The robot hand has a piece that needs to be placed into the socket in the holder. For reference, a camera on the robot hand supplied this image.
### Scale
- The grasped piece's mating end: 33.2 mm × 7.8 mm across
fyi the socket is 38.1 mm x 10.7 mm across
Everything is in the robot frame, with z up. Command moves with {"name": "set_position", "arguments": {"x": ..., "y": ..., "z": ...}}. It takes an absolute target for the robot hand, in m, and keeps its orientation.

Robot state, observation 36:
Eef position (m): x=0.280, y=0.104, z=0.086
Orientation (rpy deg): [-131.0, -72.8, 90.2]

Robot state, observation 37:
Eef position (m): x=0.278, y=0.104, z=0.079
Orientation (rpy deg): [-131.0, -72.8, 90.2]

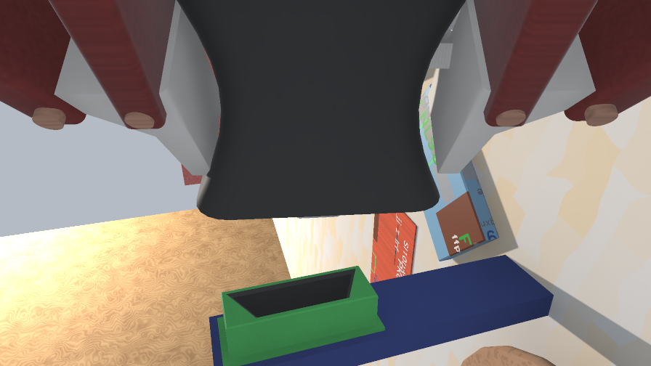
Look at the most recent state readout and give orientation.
[-131.0, -72.8, 90.2]
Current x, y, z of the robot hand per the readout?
x=0.278, y=0.104, z=0.079
